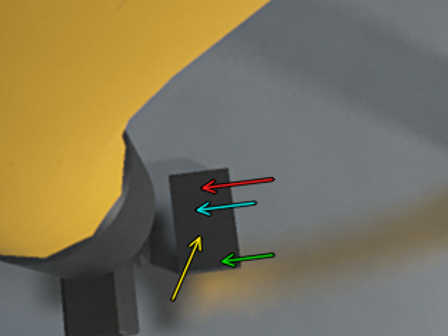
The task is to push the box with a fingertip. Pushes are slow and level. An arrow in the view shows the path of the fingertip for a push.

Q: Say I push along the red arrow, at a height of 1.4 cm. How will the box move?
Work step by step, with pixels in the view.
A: The push goes from [272, 179] to [203, 188].
In the view, it goes mostly left.
The center of mass is at [204, 222].
The push's line passes above the center of mass.
Pushing left, above the center of mass, turns it counterclockwise.
Answer: It slides, and turns counterclockwise by about 30° (seen from above).
